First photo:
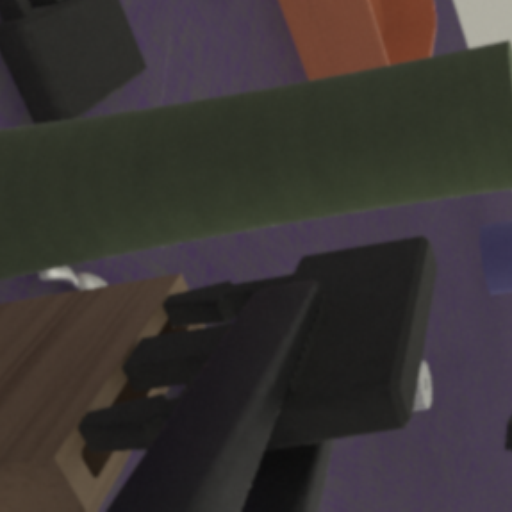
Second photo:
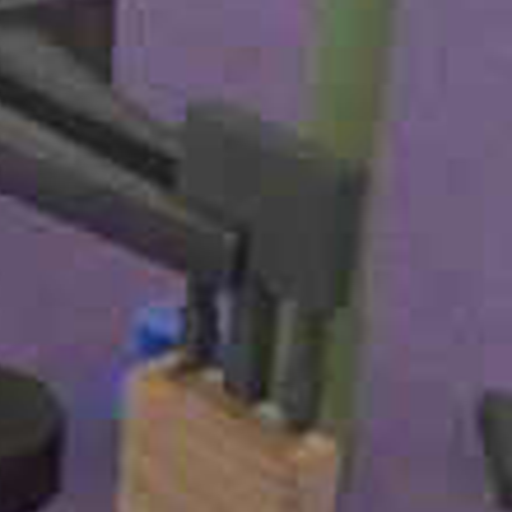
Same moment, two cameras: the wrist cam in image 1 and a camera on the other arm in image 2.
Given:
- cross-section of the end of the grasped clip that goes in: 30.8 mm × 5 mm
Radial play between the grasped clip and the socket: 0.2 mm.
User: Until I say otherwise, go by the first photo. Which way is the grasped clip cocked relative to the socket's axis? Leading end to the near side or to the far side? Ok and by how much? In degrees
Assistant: 1° to the far side
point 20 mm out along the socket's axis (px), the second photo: x=242, y=293
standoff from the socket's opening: 0.3 mm
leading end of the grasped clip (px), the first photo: x=135, y=365
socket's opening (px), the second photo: x=231, y=406
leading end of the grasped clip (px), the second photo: x=245, y=398
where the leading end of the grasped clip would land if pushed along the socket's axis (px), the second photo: x=245, y=400
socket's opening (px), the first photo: x=142, y=379
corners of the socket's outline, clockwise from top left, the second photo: x=155, y=371, x=180, y=362, x=311, y=443, x=286, y=453
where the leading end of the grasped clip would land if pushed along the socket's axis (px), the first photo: x=133, y=365
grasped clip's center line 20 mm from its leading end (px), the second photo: x=257, y=285

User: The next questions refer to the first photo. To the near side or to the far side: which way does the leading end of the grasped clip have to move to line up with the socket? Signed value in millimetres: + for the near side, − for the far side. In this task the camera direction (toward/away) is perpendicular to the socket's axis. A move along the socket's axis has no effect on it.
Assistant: -2.3

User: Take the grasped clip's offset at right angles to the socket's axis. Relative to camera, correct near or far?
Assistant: Far
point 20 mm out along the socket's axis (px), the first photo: x=266, y=360
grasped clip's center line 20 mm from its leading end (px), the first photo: x=259, y=344
